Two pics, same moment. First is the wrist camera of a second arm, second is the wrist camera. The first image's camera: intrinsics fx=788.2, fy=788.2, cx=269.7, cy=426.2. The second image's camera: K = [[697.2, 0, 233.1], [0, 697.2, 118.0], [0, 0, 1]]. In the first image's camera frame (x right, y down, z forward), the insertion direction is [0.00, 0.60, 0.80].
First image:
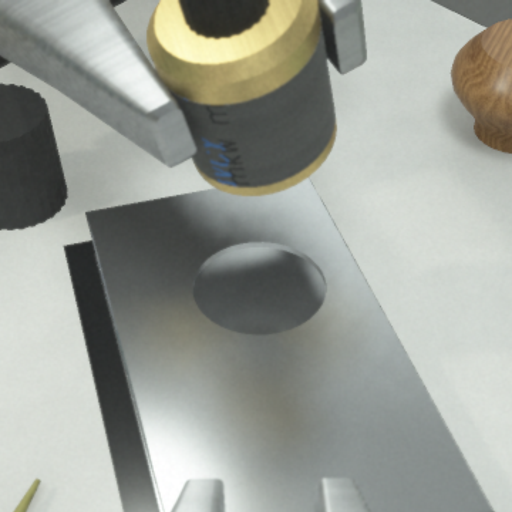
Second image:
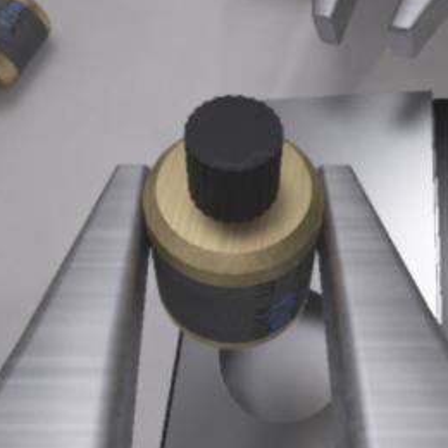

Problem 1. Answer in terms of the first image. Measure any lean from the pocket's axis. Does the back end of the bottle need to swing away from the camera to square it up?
Yes

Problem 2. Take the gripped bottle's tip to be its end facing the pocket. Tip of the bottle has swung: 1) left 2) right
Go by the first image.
2

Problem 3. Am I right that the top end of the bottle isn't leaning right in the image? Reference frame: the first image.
Yes

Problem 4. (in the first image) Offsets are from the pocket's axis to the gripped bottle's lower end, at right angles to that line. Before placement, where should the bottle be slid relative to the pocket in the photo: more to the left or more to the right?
It should be slid more to the left.

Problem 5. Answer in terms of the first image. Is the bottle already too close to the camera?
Yes

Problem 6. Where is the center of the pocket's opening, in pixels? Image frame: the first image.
[259, 286]

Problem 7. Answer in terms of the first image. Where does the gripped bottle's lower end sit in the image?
[265, 144]

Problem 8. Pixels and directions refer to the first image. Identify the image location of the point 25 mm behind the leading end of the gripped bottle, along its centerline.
[232, 26]

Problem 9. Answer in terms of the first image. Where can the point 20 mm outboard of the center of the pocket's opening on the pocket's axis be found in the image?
[258, 210]

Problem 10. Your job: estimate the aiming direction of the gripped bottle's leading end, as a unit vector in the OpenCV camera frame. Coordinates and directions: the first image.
[0.19, 0.40, 0.90]

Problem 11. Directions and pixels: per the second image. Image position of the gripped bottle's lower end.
[233, 280]

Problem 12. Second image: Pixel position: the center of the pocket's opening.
[282, 349]

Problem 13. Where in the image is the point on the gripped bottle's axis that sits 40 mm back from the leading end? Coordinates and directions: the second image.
[233, 133]

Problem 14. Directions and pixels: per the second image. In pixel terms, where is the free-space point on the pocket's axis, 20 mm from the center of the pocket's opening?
[258, 319]

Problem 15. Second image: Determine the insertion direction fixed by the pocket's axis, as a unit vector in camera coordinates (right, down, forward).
[0.28, 0.54, 0.79]

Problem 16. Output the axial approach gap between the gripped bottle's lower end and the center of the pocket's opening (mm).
35.7 mm

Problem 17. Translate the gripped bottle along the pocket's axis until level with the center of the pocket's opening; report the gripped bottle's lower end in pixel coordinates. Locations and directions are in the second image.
[279, 340]

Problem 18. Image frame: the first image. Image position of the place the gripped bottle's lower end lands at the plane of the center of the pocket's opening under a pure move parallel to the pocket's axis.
[265, 291]
